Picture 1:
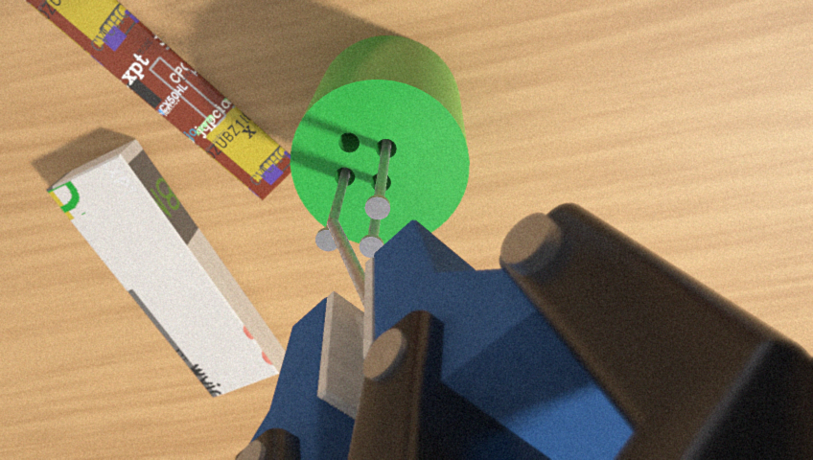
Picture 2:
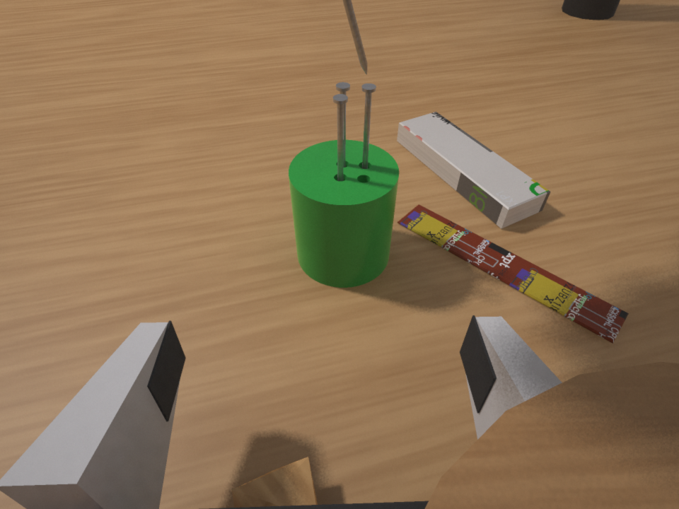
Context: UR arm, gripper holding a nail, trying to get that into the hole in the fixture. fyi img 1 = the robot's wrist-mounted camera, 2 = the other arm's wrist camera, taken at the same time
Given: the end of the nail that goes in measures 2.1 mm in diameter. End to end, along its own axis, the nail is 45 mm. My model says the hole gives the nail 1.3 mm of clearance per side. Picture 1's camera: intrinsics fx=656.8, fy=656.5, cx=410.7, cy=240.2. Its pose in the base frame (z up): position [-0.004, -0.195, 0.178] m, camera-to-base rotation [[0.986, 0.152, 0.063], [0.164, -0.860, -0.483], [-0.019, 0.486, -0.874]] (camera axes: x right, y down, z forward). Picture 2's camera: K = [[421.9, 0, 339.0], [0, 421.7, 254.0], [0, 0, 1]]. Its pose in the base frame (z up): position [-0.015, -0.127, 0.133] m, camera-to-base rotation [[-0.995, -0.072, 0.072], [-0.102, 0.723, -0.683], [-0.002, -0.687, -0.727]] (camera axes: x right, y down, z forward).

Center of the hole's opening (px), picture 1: (348, 142)
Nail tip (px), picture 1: (330, 217)
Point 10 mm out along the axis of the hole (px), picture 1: (344, 160)
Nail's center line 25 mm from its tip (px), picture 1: (361, 282)
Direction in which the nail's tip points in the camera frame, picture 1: [-0.27, -0.38, 0.88]
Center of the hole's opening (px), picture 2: (363, 178)
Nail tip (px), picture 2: (366, 74)
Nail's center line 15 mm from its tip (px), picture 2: (352, 22)
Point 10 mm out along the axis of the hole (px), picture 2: (364, 154)
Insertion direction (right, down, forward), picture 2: [0.00, 0.69, 0.73]
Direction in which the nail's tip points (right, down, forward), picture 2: [0.29, 0.57, 0.77]
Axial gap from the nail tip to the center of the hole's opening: 37.1 mm
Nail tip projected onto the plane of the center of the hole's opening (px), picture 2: (361, 180)
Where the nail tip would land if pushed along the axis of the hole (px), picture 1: (351, 139)

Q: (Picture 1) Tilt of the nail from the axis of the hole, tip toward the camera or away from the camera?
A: Away

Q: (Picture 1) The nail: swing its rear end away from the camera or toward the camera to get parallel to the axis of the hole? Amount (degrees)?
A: Away, 11 degrees

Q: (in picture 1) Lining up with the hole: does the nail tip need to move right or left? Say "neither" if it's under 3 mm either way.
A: neither

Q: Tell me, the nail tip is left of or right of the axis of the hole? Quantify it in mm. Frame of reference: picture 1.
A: Right, 0.4 mm

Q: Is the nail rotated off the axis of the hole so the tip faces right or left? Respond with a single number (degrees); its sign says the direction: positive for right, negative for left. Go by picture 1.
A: -14

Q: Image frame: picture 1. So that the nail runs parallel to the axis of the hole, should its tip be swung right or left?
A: Right

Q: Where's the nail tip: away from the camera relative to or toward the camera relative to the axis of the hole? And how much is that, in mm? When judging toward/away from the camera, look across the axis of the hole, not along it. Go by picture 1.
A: Toward, 0.8 mm
